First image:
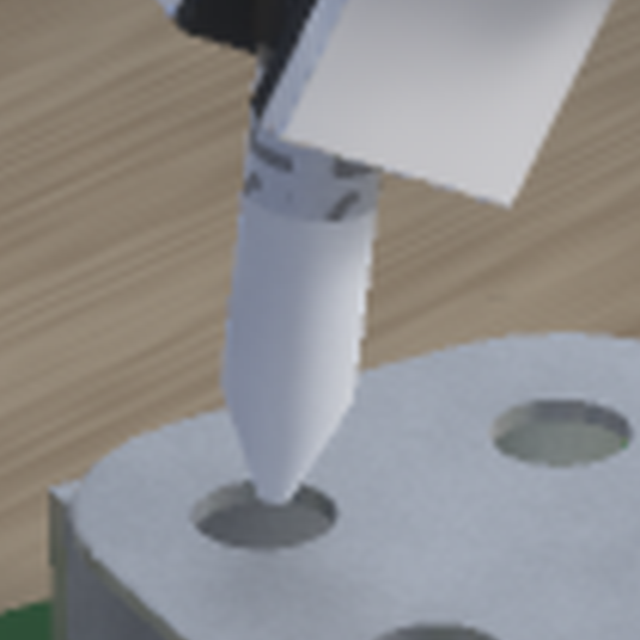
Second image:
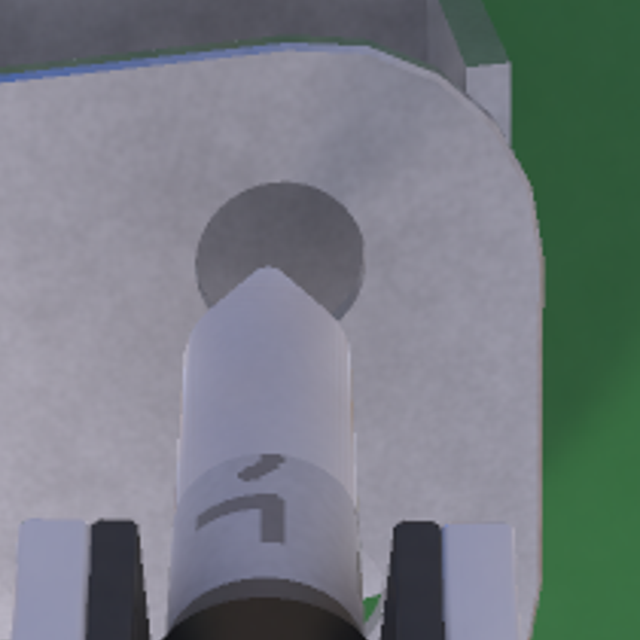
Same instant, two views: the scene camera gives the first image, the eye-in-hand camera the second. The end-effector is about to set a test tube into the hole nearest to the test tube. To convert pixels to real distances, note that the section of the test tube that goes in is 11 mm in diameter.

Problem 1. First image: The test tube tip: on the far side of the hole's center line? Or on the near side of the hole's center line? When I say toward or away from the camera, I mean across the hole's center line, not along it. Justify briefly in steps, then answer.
The first image: tip at x=274, y=495, hole at x=264, y=514
The second image: tip at x=268, y=284, hole at x=280, y=265
Let g be the gap along the axis, d the offset away from the first image's camera, and s the offset to the right in the first image
s ≈ 0.8 mm
In the first image it looks 1.5 mm out along the axis: 0.88 g + 0.47 d = 1.5
In the second image it looks -1.1 mm across the axis (right is positive): 0.85 d - 0.52 s = -1.1
Solving: g = 2.1 mm, d = -0.8 mm
Final answer: near side

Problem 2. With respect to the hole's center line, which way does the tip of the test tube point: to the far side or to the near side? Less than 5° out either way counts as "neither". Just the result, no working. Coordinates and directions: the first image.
neither

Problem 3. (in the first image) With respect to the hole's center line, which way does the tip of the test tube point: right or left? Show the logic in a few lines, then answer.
Tip at x=274, y=495
30 mm back along its center line: x=313, y=167
If it were straight, that would be at x=267, y=163
The difference has a component of 46.2 px right
At about 12.41 px/mm, that's 46.2 / 12.41 = 3.7 mm
Its tail end leans asin(3.7 / 30) = 7° that way, so its tip points left
Final answer: left
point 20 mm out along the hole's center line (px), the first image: x=260, y=295
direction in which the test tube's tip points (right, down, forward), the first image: [-0.10, 0.89, 0.44]
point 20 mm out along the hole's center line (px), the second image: x=300, y=398
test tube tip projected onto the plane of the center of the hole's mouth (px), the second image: x=266, y=271
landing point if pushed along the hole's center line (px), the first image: x=274, y=518

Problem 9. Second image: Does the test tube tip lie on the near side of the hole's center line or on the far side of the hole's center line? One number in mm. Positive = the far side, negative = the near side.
0.3

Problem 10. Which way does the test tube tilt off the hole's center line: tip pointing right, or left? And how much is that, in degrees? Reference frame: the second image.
right, 4°
